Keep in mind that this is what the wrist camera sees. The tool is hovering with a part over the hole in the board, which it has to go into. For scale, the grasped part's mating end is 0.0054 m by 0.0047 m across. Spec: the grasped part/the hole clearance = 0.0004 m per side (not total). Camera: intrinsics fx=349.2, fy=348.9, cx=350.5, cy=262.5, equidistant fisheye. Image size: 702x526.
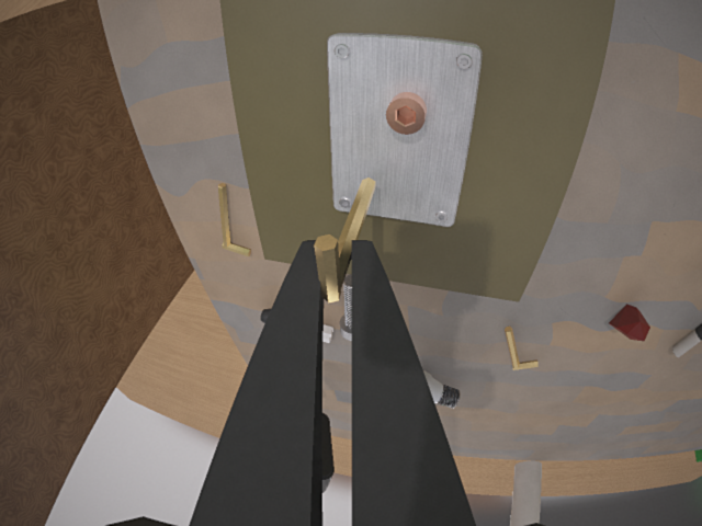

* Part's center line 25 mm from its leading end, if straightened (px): [351, 224]
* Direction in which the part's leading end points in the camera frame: [0.24, -0.73, 0.64]
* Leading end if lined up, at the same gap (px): [404, 118]
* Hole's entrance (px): [405, 116]
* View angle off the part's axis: 37°
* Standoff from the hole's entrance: 1.6 mm
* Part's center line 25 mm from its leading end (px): [351, 230]
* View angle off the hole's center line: 20°
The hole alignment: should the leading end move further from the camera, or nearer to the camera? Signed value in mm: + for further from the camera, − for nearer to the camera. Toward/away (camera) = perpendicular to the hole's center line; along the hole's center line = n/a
-27.5
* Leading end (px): [369, 183]
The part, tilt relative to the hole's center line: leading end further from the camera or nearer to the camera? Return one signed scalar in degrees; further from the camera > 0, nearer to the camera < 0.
-5
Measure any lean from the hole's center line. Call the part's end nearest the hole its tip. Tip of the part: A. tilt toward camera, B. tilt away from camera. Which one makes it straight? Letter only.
B
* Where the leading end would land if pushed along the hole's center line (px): [370, 181]
